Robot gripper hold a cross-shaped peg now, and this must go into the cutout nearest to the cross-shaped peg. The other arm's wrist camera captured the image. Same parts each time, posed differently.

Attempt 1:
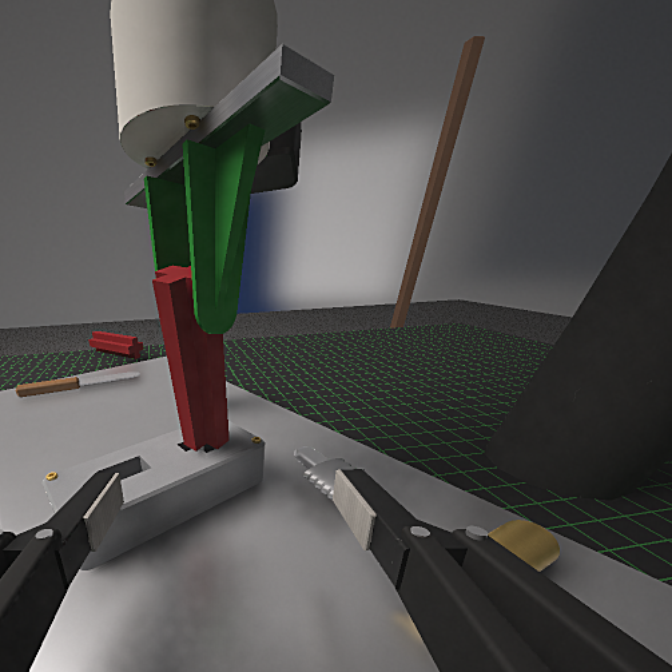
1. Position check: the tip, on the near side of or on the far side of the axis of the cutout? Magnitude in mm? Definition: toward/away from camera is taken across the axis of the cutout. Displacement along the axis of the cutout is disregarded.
2.0 mm to the near side
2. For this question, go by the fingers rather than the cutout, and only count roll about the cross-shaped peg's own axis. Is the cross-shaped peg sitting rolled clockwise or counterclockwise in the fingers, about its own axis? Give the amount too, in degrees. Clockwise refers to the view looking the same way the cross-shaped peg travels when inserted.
12.1° counterclockwise
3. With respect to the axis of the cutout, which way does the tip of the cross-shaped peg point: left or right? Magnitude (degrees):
3.5° right
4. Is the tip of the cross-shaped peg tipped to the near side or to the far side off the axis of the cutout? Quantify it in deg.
10.5° to the far side
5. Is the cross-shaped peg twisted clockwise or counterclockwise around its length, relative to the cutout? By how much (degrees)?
11.0° counterclockwise
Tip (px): x=206, y=435
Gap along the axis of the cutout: 4.4 mm

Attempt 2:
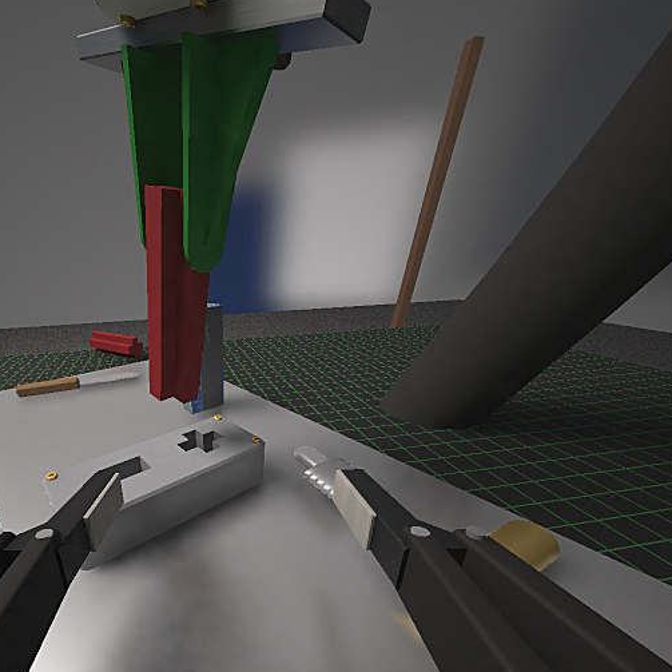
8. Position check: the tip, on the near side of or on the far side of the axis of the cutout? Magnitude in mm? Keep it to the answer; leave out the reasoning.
4.5 mm to the far side
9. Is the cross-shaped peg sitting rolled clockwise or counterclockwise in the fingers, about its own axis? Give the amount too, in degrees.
0.0°
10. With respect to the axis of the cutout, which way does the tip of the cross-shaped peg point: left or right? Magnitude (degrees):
7.3° left
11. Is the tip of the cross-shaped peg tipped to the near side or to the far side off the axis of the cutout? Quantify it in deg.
8.9° to the far side
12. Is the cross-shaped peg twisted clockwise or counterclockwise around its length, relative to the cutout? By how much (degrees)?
7.7° counterclockwise
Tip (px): x=175, y=390
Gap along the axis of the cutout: 31.7 mm

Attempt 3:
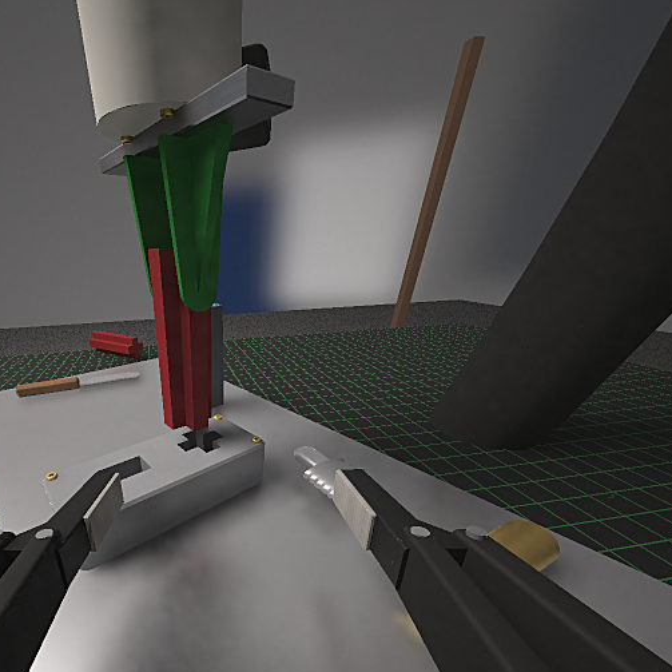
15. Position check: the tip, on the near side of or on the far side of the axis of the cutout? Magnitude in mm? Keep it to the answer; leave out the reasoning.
6.5 mm to the far side
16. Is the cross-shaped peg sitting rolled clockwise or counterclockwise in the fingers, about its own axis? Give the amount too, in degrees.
0.0°
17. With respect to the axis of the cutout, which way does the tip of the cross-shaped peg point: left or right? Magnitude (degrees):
1.7° left
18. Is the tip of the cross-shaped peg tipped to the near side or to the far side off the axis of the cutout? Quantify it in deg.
0.1° to the near side
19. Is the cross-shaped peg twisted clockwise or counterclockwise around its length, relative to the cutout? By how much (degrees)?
0.3° counterclockwise
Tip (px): x=188, y=420
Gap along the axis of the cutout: 11.0 mm
